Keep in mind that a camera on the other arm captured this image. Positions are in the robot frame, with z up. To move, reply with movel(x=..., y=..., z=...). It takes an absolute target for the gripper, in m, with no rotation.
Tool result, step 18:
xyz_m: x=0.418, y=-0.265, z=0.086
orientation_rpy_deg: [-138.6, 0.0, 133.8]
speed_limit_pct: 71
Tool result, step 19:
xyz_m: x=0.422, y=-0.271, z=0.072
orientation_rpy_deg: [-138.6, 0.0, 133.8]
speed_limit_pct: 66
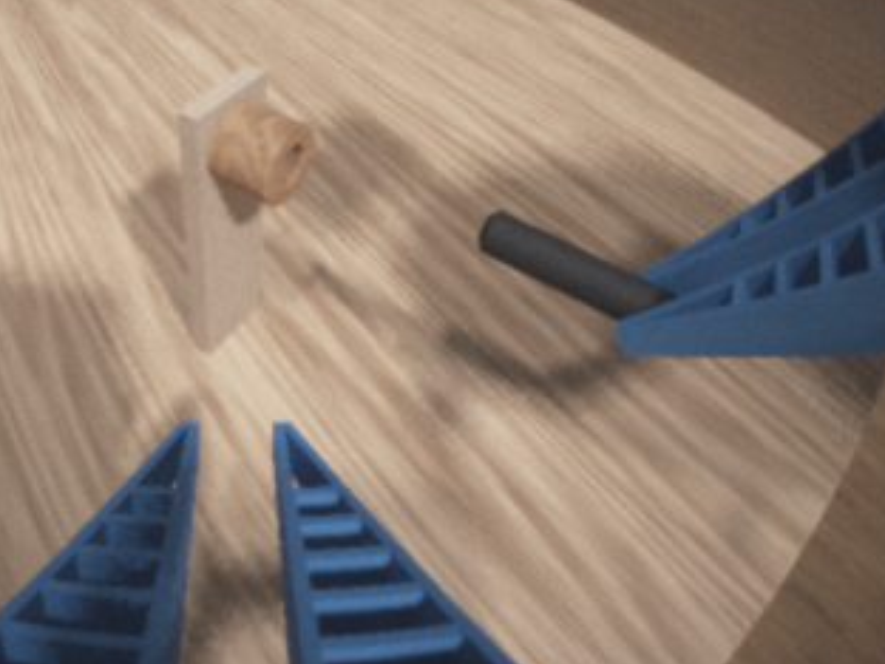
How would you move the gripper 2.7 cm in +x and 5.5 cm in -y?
movel(x=0.449, y=-0.326, z=0.072)
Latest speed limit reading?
66%
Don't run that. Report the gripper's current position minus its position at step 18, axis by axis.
x=0.004, y=-0.006, z=-0.014
